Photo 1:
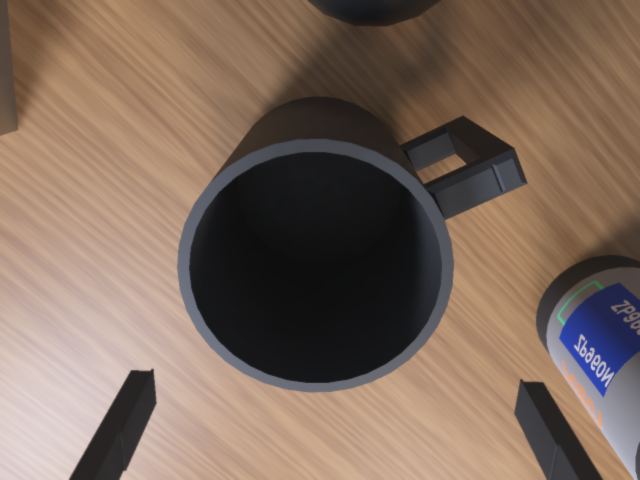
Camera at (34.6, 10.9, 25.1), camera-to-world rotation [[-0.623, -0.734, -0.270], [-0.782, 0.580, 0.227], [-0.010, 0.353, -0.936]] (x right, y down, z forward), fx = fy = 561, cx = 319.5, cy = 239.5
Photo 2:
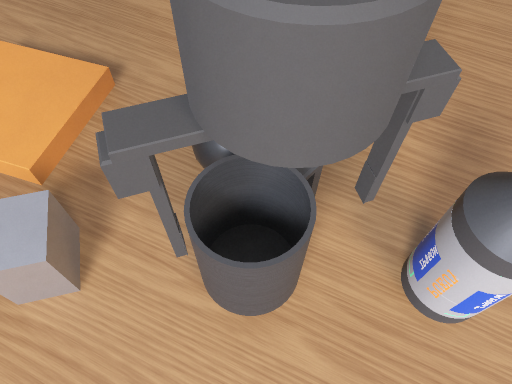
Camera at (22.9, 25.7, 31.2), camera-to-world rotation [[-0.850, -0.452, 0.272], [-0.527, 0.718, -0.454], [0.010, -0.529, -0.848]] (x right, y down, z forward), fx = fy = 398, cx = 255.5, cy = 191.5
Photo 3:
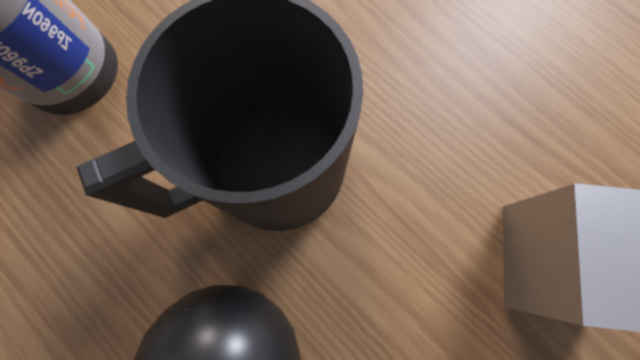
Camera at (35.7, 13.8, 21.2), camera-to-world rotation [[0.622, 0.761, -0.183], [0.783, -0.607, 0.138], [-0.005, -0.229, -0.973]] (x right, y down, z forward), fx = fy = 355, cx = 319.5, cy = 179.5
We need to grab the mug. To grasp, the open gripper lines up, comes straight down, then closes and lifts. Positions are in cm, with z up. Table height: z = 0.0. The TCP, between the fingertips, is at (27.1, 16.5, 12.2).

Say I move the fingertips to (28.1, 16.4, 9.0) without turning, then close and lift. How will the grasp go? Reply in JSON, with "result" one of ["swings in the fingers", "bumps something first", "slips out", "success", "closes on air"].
{"result": "success"}

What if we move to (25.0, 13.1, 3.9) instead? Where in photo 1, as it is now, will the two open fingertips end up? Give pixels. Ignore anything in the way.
(309, 256) and (551, 263)

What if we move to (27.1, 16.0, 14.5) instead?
(143, 432) and (567, 445)

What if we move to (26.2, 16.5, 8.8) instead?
(203, 343) and (499, 352)

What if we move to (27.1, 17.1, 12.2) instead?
(138, 398) and (497, 408)
